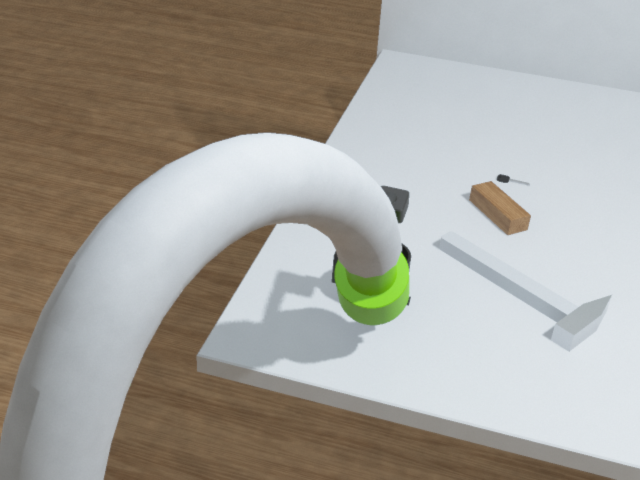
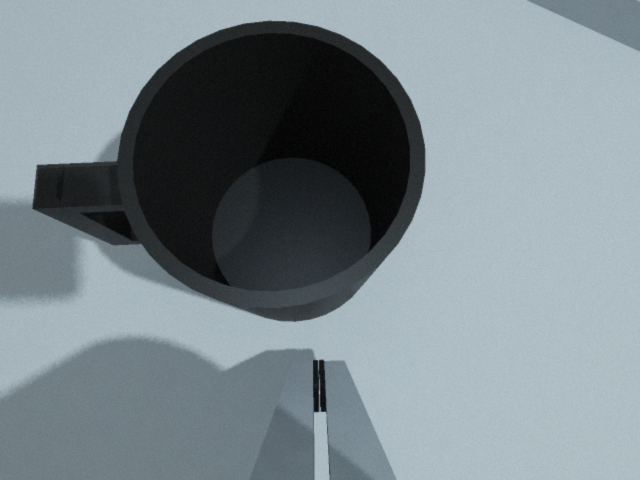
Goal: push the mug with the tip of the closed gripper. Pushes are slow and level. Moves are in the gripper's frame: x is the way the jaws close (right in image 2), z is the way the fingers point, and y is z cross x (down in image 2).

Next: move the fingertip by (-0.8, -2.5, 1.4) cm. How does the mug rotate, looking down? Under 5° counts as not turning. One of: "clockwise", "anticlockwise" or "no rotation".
no rotation

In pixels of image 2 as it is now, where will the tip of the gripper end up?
(293, 290)

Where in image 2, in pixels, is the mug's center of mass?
(267, 210)

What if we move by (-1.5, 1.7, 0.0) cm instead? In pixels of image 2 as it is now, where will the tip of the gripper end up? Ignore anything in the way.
(278, 416)

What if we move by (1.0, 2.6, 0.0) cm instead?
(349, 435)

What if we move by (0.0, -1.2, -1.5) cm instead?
(318, 368)
